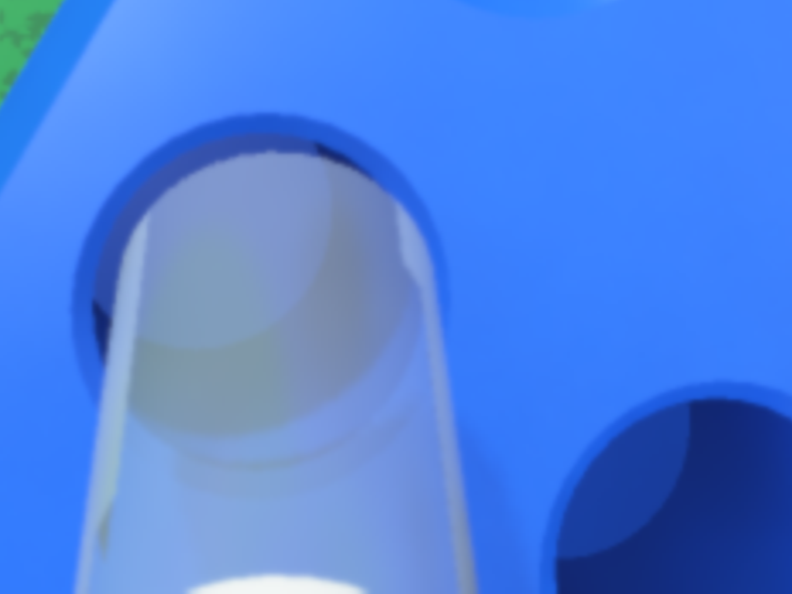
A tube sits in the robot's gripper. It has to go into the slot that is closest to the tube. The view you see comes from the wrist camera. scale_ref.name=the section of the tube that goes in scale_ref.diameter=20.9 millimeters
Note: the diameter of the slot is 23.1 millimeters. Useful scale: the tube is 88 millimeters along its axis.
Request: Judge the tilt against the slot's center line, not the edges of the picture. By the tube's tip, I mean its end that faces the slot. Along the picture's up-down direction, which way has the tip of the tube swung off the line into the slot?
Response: Upward

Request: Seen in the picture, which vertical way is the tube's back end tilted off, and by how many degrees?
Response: Down, 19°

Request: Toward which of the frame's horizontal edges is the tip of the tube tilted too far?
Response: Toward the top edge

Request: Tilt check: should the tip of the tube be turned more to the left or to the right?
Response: left

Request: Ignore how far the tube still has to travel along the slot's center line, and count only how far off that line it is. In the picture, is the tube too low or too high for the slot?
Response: It's too high in the picture.
